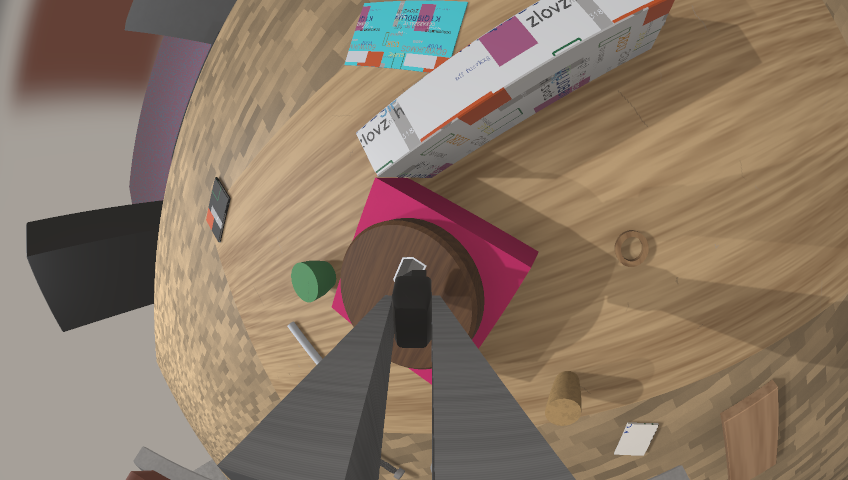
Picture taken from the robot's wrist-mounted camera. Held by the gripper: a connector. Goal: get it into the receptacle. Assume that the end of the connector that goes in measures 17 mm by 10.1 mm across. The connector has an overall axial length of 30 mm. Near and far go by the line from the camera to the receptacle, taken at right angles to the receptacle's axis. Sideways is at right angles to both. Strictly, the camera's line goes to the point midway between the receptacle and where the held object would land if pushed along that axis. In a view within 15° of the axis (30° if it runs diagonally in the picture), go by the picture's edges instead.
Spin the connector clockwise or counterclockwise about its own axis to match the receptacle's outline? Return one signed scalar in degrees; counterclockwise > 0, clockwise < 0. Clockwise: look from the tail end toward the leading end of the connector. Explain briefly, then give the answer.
Across its leading end, its midline runs from (403, 286) to (426, 287)
Matched to the receptacle, that would run from (404, 283) to (425, 290)
So it's rolled about 23° counterclockwise
So: -23
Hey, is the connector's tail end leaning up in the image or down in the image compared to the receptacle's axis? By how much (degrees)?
Down, 23°
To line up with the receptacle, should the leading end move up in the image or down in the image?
Up
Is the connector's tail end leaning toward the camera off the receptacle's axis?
Yes
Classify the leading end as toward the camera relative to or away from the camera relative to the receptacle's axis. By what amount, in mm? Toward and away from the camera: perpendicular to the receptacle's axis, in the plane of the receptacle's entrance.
Toward, 6.5 mm
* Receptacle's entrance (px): (408, 275)
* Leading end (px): (414, 287)
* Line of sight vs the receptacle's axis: 34°
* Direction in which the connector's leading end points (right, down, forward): [0.01, -0.36, 0.93]
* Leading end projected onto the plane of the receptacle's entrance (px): (424, 281)
